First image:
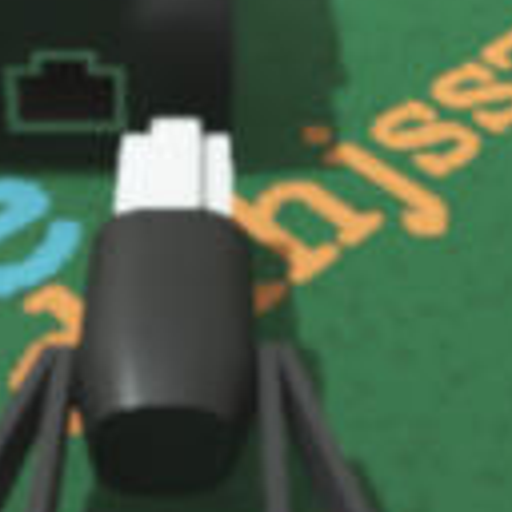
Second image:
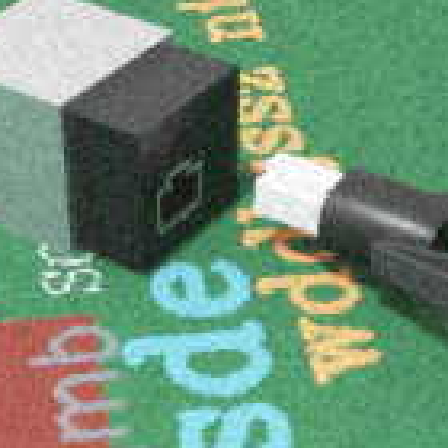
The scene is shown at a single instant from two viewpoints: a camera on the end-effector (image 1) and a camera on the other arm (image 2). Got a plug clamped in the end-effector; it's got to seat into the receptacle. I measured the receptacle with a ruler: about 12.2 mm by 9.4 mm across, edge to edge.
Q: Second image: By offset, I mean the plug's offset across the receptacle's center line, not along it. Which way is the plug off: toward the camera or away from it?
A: Away from the camera, 10.9 mm.

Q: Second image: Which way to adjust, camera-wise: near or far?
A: Near.

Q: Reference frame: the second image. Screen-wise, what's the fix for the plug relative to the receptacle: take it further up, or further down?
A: Take it further down on the screen.
